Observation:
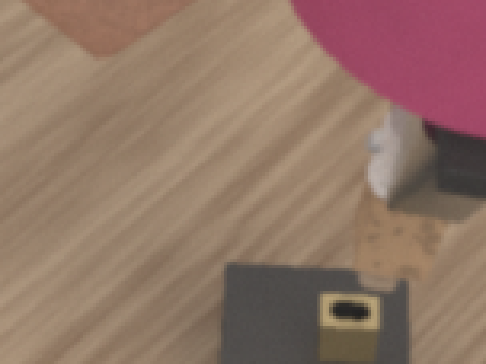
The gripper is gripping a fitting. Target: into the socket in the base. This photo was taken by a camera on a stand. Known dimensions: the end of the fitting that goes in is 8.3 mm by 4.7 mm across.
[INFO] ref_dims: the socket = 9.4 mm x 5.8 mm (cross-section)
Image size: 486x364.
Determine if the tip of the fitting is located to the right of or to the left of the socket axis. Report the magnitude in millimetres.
Right, 5 mm
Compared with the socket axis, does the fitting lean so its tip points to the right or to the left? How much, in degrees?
Left, 8.0°
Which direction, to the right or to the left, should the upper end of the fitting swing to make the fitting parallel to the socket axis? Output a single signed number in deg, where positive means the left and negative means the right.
8.0
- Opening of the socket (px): (350, 311)
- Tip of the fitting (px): (377, 282)
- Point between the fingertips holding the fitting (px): (425, 166)
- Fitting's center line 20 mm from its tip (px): (399, 221)
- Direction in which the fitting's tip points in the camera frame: [-0.19, 0.72, 0.66]
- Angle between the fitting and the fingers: 0.0°
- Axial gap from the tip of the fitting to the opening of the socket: 10 mm
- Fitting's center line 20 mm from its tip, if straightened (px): (386, 220)
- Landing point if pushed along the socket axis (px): (372, 312)
